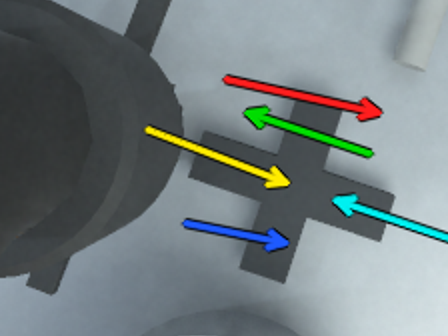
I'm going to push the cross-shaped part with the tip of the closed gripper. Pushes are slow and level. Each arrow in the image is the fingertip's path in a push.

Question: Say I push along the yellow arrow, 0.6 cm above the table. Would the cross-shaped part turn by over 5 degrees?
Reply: No

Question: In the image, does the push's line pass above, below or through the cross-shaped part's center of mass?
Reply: Through it

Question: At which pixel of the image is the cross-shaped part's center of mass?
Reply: (292, 185)

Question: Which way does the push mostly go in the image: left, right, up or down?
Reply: right

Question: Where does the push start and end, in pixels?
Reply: From (148, 129) to (285, 182)
